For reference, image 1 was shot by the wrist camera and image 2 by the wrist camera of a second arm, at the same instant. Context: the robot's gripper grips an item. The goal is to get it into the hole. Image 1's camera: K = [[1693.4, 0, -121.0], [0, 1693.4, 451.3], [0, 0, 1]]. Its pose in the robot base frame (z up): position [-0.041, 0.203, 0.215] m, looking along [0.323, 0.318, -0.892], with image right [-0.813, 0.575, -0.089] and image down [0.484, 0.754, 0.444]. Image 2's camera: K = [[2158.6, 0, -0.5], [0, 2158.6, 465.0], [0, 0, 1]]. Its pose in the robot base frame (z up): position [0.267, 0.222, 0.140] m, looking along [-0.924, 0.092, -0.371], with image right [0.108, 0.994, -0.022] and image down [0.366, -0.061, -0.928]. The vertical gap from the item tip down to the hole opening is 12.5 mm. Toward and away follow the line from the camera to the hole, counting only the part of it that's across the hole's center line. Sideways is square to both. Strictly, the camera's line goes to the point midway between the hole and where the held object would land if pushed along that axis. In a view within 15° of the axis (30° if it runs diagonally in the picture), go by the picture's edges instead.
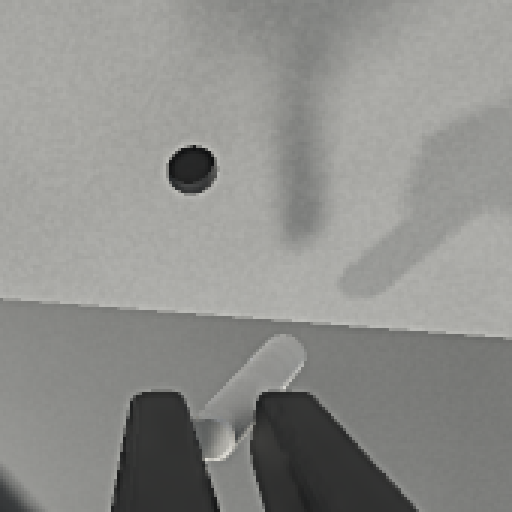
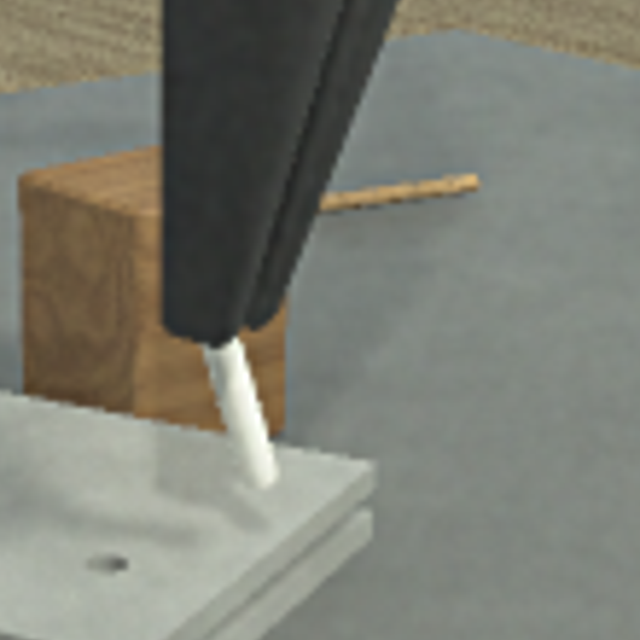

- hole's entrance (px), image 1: (192, 169)
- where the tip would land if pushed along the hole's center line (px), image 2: (258, 557)
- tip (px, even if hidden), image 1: (284, 354)
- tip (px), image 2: (260, 479)
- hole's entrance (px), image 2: (106, 563)
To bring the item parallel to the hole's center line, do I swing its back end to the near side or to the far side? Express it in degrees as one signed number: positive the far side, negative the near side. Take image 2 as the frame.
16
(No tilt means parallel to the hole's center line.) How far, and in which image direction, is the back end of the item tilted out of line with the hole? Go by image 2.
15° to the left
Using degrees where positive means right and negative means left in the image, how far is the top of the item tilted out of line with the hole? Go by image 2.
-15°
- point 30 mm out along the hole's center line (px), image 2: (105, 372)
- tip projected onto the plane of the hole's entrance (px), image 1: (272, 316)
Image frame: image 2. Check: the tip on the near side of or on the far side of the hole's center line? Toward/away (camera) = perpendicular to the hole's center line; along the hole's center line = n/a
far side
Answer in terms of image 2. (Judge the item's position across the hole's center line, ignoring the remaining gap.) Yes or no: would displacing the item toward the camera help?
Yes
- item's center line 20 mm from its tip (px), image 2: (228, 370)
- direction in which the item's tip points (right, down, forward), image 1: [0.42, -0.29, 0.86]
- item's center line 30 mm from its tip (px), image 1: (224, 421)
